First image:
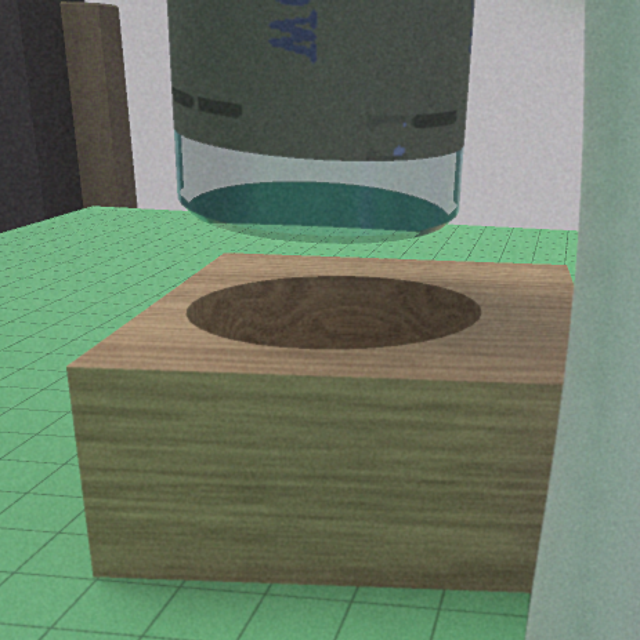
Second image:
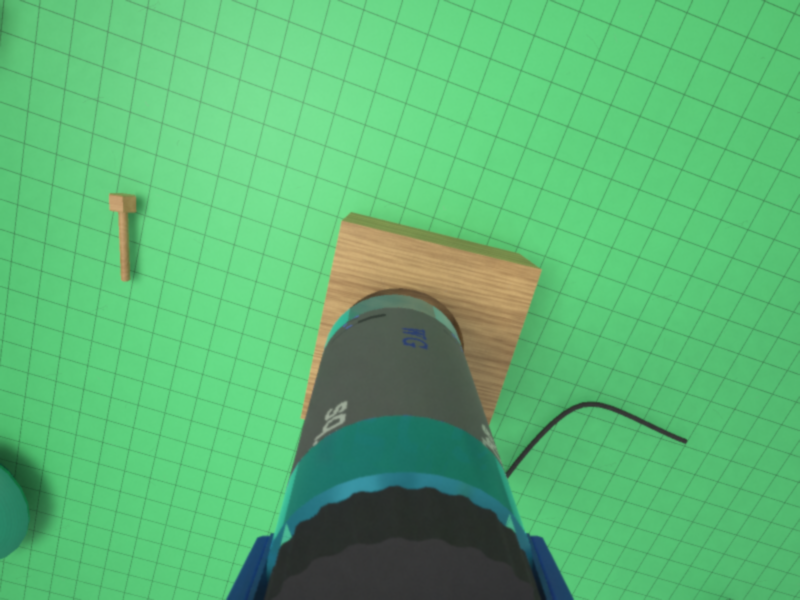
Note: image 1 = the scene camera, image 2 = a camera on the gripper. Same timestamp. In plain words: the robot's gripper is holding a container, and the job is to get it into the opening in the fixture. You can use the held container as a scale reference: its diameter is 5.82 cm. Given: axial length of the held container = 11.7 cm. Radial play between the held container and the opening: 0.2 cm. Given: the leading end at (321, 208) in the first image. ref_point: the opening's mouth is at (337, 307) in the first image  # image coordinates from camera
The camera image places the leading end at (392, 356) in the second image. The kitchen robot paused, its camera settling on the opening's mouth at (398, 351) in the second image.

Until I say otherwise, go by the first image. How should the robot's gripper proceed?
Swing the container's tail end 2° left and 5° away from the camera, pivoting on its leading end. Move the container 2.8 mm right and 5.8 mm toward the camera. Then push it straight in.
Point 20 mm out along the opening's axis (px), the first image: (335, 213)
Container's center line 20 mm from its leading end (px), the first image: (322, 111)
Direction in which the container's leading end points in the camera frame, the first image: [-0.08, 0.90, 0.42]
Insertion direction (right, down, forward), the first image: [-0.03, 0.93, 0.35]
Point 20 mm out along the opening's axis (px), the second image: (398, 369)
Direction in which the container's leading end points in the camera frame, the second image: [-0.03, -0.36, 0.93]
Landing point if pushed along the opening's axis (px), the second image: (393, 339)
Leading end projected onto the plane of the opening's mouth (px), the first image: (324, 301)
